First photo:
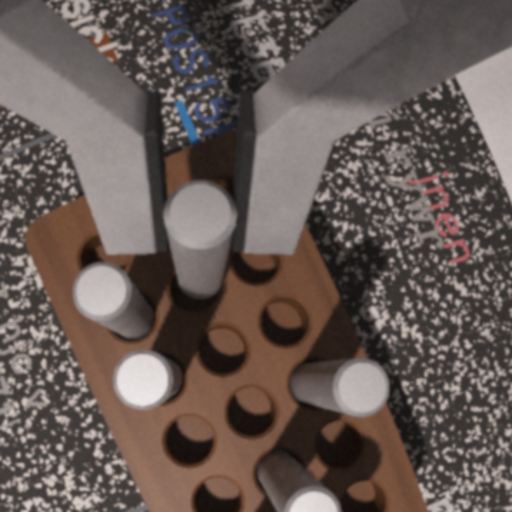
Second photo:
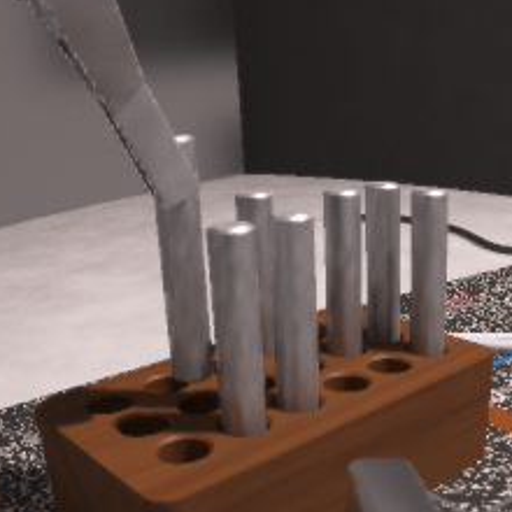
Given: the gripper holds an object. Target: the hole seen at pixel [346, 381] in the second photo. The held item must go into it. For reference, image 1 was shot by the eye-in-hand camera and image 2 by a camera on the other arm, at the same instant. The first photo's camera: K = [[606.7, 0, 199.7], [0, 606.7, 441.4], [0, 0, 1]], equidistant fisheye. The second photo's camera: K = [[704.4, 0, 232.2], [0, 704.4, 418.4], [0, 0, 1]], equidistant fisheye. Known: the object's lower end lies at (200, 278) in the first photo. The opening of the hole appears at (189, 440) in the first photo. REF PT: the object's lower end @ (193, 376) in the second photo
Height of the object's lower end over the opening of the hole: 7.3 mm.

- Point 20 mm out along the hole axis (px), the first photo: (188, 449)
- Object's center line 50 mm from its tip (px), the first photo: (200, 233)
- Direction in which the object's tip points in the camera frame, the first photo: [0.00, -0.11, 0.99]
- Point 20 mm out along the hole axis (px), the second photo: (345, 315)
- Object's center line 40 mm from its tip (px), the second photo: (179, 231)
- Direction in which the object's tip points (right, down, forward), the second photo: [0.07, 0.90, 0.44]
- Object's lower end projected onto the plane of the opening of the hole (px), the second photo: (195, 400)
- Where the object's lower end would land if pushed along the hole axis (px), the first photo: (200, 282)

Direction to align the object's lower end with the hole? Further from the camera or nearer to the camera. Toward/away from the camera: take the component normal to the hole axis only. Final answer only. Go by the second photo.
Further

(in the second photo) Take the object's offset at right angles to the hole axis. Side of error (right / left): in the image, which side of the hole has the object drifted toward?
Left

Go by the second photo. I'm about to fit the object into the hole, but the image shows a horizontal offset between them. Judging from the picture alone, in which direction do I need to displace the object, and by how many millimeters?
Right, 42.5 mm.

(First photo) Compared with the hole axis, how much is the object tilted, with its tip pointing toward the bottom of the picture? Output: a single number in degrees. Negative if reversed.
0
